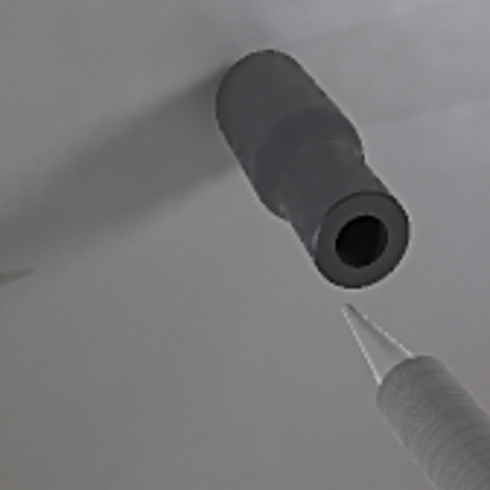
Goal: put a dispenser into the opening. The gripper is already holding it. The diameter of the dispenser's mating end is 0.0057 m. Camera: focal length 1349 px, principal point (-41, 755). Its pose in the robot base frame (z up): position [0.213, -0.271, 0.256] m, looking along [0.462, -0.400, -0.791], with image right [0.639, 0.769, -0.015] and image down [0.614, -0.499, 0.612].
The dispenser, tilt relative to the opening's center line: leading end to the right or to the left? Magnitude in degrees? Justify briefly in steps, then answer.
Leading end at (347, 308)
30 mm back along its center line: (427, 408)
If it were straight, that would be at (404, 403)
The difference has a component of 23.9 px to the right
At about 9.11 px/mm, that's 23.9 / 9.11 = 2.6 mm
Its rear end leans asin(2.6 / 30) = 5° that way, so its leading end points to the left
So: 5° left
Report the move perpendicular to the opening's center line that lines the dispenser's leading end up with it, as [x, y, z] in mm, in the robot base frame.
[-3.8, 5.7, 0.0]
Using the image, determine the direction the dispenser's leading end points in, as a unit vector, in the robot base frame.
[-0.07, -0.05, -1.00]
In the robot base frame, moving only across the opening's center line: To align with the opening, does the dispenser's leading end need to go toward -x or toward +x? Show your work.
Move to the right ≈ 1.9 mm, along [0.64, 0.77, 0.00]
Move toward the bottom of the picture ≈ -6.6 mm, along [0.77, -0.64, 0.00]
x: 1.9 × 0.64 + -6.6 × 0.77 = -3.9 mm
So: -x
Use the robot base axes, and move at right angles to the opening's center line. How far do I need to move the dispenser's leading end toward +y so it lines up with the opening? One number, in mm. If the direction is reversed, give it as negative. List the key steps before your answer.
Move to the right ≈ 1.9 mm, along [0.64, 0.77, 0.00]
Move toward the bottom of the picture ≈ -6.6 mm, along [0.77, -0.64, 0.00]
y: 1.9 × 0.77 + -6.6 × -0.64 = 5.7 mm
So: 5.7
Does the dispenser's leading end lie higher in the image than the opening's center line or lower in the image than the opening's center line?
Lower
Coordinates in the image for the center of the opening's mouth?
(361, 241)
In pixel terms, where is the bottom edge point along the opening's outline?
(356, 267)
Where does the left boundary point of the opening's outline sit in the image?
(335, 241)
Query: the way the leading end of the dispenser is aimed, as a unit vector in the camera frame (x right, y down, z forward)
[-0.07, -0.63, 0.78]
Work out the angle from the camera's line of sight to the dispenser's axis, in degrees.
28
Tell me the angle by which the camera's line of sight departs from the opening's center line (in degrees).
22
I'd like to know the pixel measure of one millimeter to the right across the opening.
7.8
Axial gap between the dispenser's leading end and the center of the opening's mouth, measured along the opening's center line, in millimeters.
5.7 mm
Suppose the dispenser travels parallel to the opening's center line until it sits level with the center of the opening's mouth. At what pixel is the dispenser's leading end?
(337, 293)
